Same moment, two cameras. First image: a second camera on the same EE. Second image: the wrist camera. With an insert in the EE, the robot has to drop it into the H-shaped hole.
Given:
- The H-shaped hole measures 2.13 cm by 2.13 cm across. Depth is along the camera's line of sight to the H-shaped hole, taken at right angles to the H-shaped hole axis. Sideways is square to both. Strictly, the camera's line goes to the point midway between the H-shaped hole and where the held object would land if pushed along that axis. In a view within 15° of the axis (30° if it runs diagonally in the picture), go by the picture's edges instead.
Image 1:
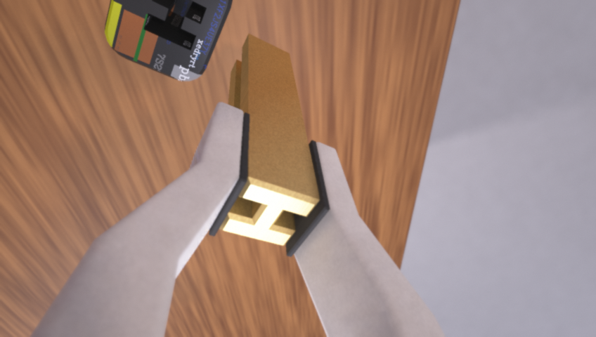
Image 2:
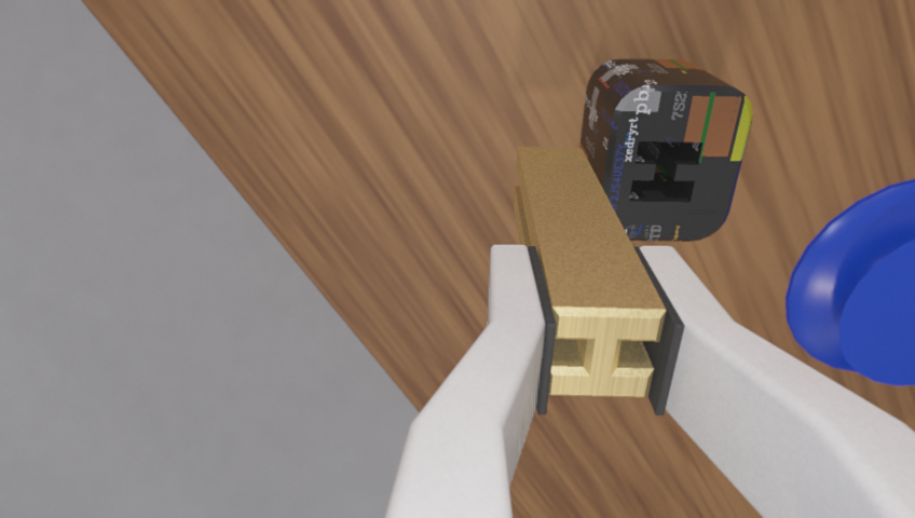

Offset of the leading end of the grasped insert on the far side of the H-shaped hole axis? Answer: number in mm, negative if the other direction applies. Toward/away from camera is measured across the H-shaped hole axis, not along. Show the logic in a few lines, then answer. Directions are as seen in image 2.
Image 2: leading end at (546, 176), H-shaped hole at (665, 172)
Image 1: leading end at (259, 61), H-shaped hole at (174, 18)
Let g be the gap along the axis, d the offset away from image 2's camera, and s the offset to the right in image 2
s ≈ -33.2 mm
In image 2 it looks -23.5 mm out along the axis: 0.46 g + 0.88 d + 0.15 s = -23.5
In image 1 it looks -5.0 mm out along the axis: 0.35 g - 0.66 d + 0.66 s = -5.0
Solving: g = 4.3 mm, d = -23.3 mm
So: -23.3
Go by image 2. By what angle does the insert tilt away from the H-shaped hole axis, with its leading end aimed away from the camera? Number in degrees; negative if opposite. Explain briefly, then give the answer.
Leading end at (546, 176)
50 mm back along its center line: (567, 243)
If it were straight, that would be at (571, 245)
The difference has a component of 3.4 px closer to the camera
At about 3.42 px/mm, that's 3.4 / 3.42 = 1.0 mm
Its tail end leans asin(1.0 / 50) = 1° that way, so its leading end points farther from the camera
So: 1
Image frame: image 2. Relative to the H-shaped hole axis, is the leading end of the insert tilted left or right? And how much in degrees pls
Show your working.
Leading end at (546, 176)
50 mm back along its center line: (567, 243)
If it were straight, that would be at (571, 245)
The difference has a component of 2.4 px left
At about 3.9 px/mm, that's 2.4 / 3.9 = 0.6 mm
Its tail end leans asin(0.6 / 50) = 1° that way, so its leading end points right
So: Right, 1°
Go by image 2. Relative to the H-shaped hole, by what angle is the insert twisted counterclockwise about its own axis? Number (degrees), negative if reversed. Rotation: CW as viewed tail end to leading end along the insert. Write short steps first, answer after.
Across its leading end, its midline runs from (518, 175) to (573, 177)
Matched to the H-shaped hole, that would run from (518, 175) to (573, 177)
So it's rolled about 0°
So: 0
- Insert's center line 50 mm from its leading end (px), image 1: (262, 119)
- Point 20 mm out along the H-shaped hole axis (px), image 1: (166, 34)
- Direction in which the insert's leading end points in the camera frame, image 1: [-0.11, -0.64, 0.76]
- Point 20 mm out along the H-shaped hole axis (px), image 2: (684, 195)
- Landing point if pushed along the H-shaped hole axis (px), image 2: (544, 172)
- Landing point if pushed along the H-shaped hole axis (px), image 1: (259, 58)
